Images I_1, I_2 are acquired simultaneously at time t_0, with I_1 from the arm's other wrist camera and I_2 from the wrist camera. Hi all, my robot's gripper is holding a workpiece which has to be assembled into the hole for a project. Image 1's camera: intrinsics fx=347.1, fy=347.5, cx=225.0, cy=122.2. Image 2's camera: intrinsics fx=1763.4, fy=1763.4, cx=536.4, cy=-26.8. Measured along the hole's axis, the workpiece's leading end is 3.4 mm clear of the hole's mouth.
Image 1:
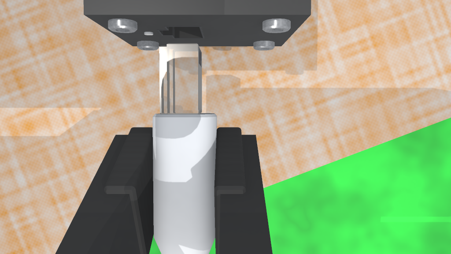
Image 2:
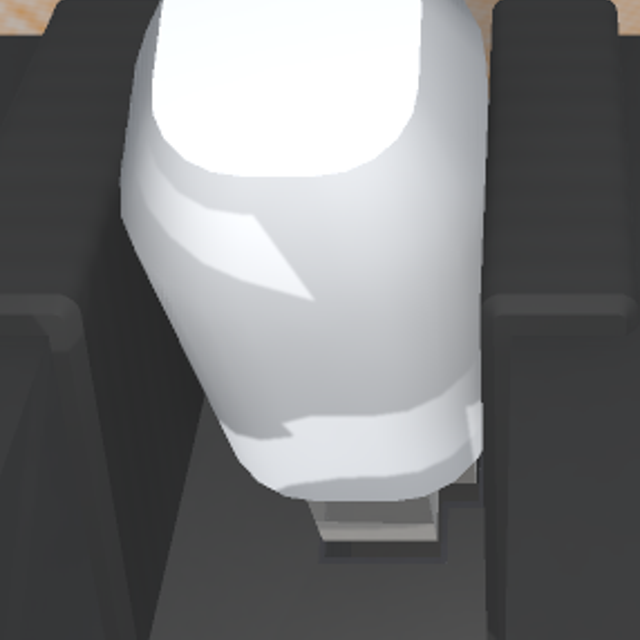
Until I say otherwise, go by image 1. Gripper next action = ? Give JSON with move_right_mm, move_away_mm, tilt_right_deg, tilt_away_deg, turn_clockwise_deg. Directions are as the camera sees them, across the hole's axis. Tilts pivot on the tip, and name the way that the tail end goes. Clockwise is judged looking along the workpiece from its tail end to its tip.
{"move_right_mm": 0.1, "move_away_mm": 0.1, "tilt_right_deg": 0, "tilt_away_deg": 0, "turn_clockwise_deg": 0}
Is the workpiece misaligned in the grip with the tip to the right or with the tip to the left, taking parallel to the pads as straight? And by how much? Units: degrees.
0 degrees
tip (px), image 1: (185, 47)
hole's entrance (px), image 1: (185, 32)
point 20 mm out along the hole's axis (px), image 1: (186, 120)
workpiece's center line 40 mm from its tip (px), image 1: (186, 221)
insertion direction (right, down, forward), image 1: [0.00, -1.00, -0.05]
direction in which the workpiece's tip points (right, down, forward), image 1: [0.00, -1.00, -0.05]
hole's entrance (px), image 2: (387, 457)
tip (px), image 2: (385, 443)
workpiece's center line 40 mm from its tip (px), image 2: (312, 145)
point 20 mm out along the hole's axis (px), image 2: (359, 344)
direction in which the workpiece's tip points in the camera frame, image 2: [0.00, 0.53, 0.85]
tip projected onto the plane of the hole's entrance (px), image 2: (389, 459)
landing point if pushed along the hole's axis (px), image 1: (185, 32)
